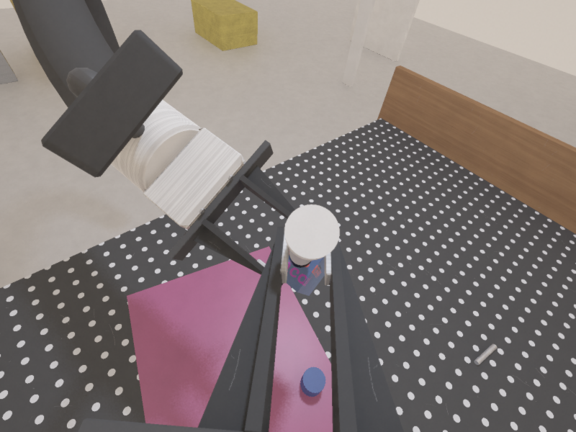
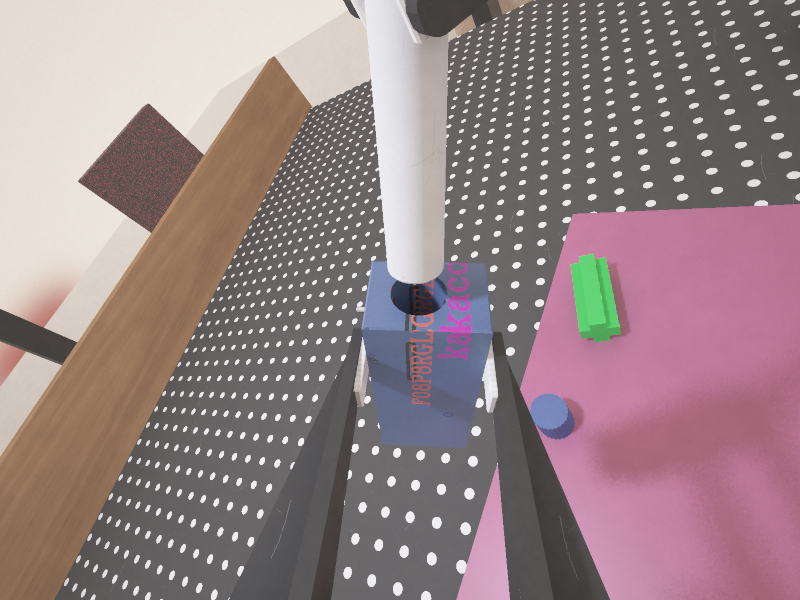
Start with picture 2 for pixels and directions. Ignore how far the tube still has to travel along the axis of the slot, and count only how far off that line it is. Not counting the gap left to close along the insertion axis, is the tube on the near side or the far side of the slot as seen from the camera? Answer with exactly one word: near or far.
far
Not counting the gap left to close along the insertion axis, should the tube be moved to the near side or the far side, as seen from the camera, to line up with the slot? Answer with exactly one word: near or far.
near
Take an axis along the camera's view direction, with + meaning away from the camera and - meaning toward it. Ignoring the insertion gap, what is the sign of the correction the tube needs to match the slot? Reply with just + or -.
-
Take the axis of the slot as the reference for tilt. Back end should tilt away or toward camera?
toward
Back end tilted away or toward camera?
away
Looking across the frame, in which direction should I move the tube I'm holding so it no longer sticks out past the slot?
To the right.
